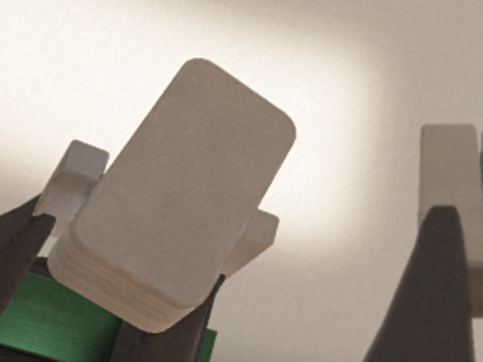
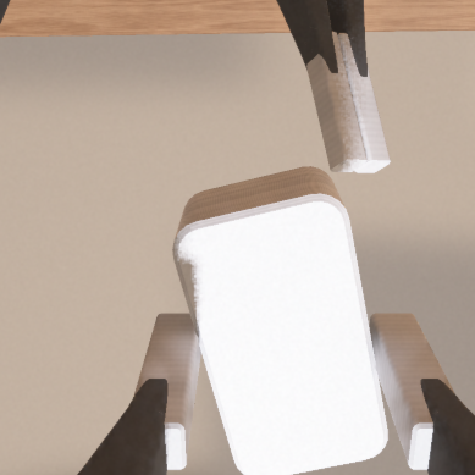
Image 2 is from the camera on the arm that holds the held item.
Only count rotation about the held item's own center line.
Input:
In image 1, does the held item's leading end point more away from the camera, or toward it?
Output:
Toward

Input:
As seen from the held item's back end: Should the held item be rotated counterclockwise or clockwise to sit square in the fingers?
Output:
Clockwise
